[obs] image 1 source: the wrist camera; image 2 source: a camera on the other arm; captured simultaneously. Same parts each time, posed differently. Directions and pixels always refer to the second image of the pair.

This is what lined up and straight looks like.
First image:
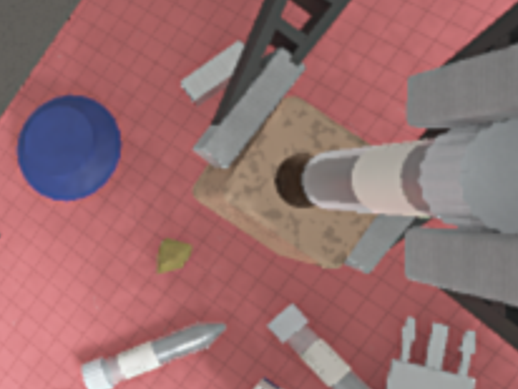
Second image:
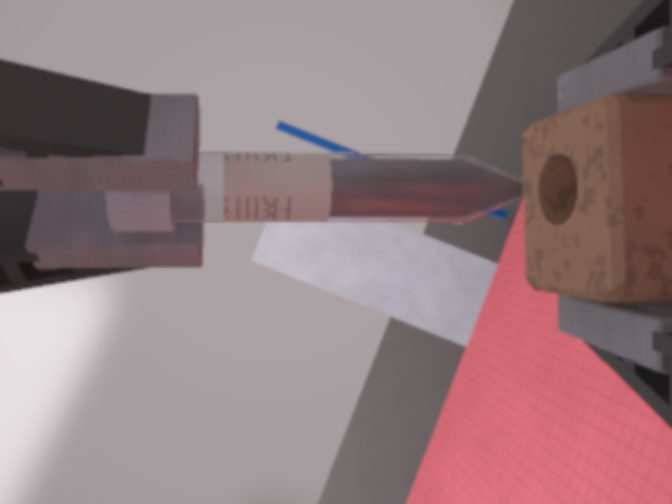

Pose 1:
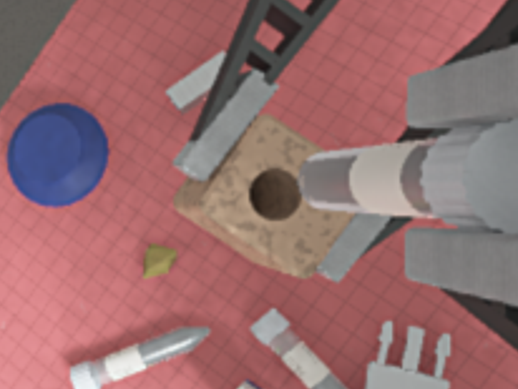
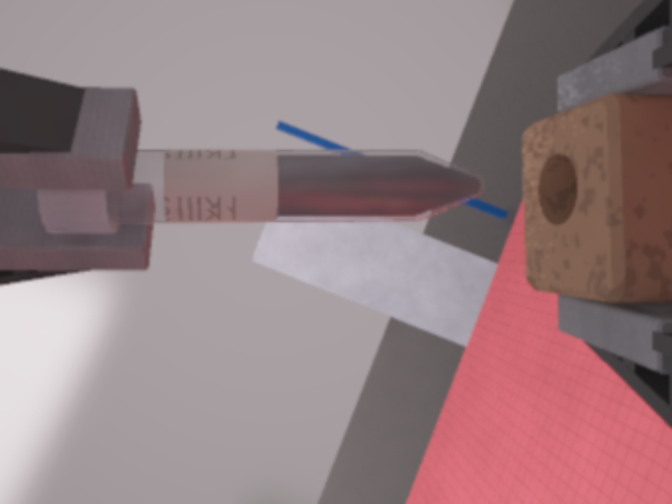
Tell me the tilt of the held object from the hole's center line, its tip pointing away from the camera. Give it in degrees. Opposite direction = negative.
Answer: 0
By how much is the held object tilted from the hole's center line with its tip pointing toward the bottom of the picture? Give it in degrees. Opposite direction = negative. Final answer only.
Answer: -1
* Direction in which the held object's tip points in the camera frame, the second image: [1.00, -0.01, 0.08]
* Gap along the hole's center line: 1.85 cm

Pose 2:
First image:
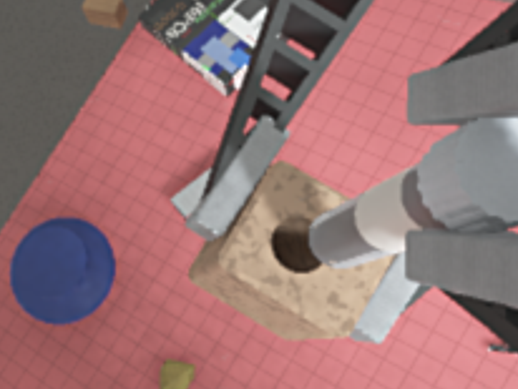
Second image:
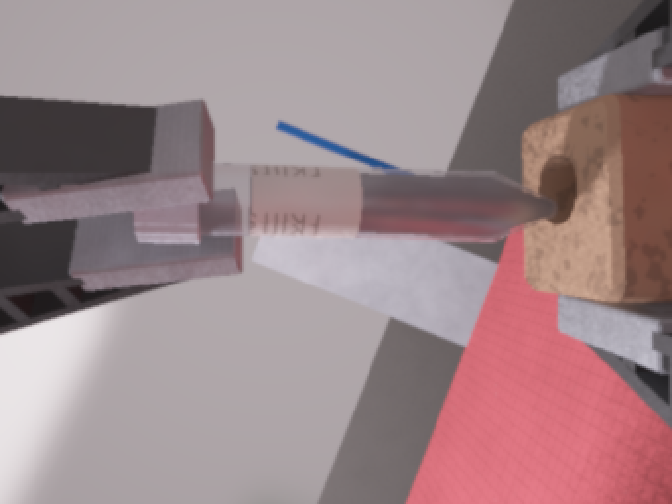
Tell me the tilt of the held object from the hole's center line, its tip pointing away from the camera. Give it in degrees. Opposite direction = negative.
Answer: 0
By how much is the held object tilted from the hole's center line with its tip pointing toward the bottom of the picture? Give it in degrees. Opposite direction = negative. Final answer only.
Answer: 1
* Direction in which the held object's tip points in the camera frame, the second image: [1.00, 0.03, 0.07]
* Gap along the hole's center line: 0.20 cm

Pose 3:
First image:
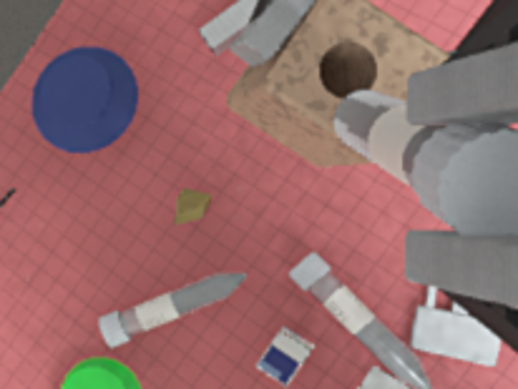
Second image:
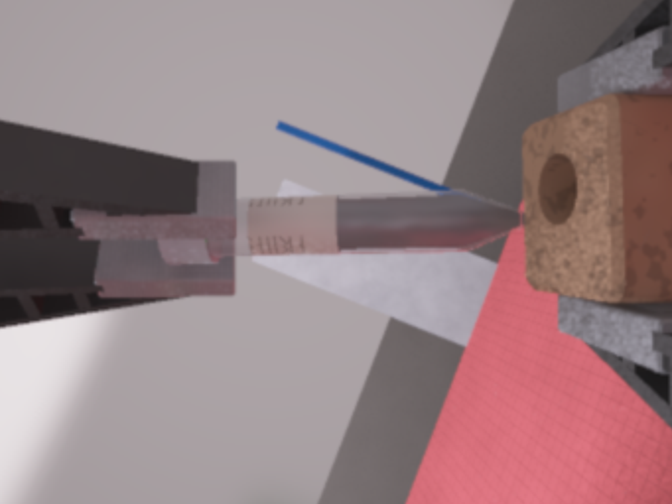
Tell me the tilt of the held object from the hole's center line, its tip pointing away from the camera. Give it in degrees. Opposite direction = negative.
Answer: -15
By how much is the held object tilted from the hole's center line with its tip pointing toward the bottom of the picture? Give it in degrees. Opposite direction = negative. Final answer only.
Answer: -2
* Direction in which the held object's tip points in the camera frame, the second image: [0.98, -0.03, -0.20]
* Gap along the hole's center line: 0.26 cm

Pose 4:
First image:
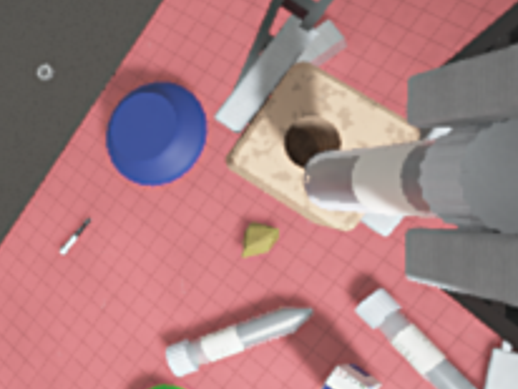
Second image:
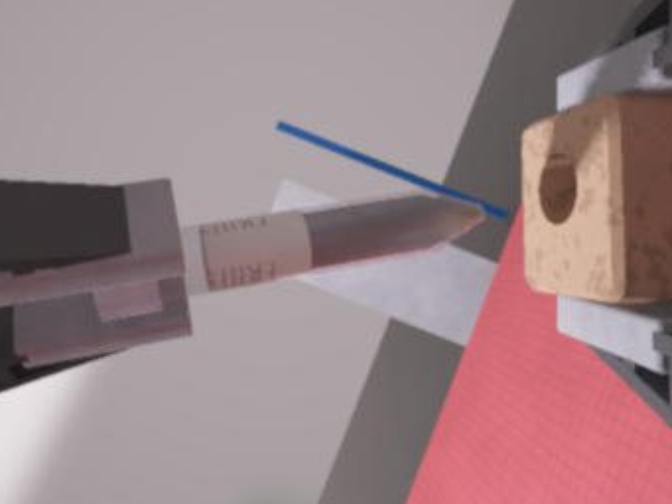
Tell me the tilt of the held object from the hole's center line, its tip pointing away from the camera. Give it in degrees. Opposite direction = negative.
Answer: 7
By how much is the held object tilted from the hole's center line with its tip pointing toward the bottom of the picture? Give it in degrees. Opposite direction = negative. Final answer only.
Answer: -9
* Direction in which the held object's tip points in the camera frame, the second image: [0.97, -0.15, 0.18]
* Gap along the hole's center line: 1.26 cm
